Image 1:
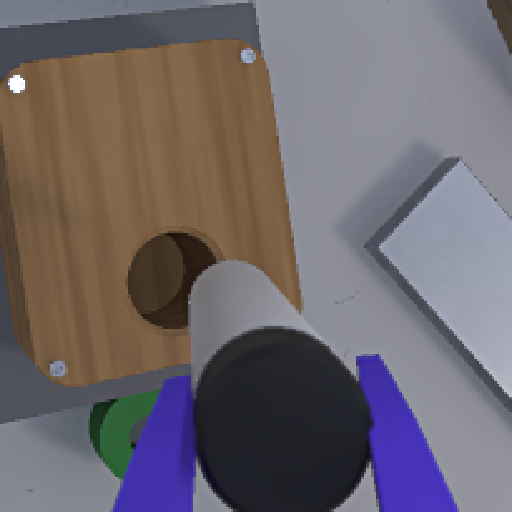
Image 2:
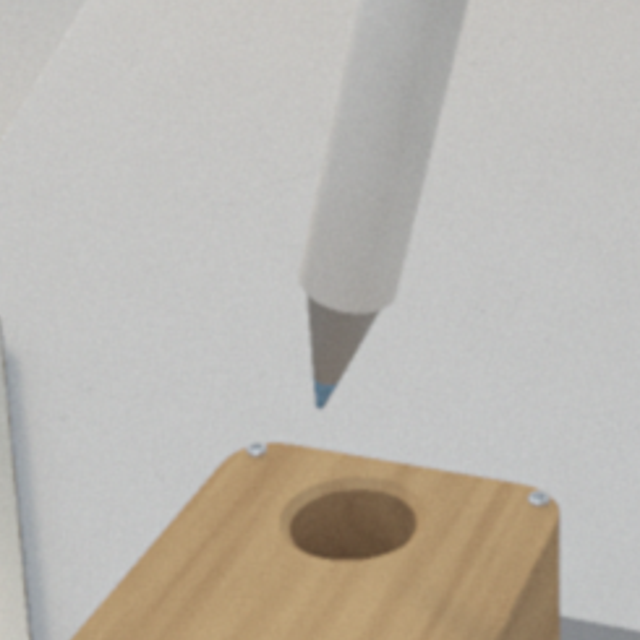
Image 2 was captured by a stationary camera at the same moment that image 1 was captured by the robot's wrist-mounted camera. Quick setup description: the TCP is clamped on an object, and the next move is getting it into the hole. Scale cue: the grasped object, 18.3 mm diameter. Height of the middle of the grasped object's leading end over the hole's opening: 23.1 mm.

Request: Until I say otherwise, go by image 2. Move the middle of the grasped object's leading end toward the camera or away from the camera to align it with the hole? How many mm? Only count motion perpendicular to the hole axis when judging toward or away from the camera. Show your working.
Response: Image 2: leading end at (320, 406), hole at (353, 517)
Image 1: leading end at (227, 289), hole at (176, 281)
Let g be the gap along the axis, d the offset away from image 2's camera, and s the offset to the right in image 2
s ≈ -5.1 mm
In image 2 it looks 21.1 mm out along the axis: 0.83 g + 0.56 d = 21.1
In image 1 it looks -1.7 mm across the axis (down is positive): 0.61 d + 0.79 s = -1.7
Solving: g = 22.8 mm, d = 3.8 mm
So: Toward, 3.8 mm

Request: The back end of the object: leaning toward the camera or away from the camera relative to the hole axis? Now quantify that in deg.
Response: Toward, 8 degrees

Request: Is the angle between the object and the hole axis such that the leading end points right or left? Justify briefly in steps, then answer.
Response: Leading end at (320, 406)
50 mm back along its center line: (370, 186)
If it were straight, that would be at (305, 164)
The difference has a component of 62.9 px right
At about 5.69 px/mm, that's 62.9 / 5.69 = 11.1 mm
Its back end leans asin(11.1 / 50) = 13° that way, so its leading end points left
So: Left

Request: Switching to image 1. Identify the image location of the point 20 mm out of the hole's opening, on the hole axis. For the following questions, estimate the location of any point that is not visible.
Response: (197, 287)

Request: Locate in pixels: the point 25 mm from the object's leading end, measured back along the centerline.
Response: (231, 301)

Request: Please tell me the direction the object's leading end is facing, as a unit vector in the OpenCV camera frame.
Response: [-0.06, 0.05, 1.00]

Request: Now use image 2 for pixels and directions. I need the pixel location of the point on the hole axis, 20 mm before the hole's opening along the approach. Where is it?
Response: (348, 428)

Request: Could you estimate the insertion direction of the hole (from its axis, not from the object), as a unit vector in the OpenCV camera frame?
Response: [0.01, 0.91, 0.41]

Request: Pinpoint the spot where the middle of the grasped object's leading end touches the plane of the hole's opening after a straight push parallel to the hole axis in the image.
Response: (326, 508)

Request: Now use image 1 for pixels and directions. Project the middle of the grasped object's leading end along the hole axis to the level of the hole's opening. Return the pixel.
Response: (200, 281)
